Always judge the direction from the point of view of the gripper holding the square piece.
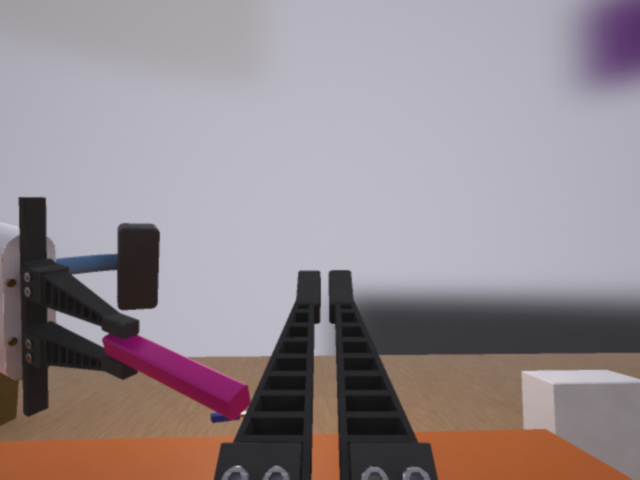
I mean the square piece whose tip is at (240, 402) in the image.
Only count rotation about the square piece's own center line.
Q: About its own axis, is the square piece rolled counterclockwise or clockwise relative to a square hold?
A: Clockwise
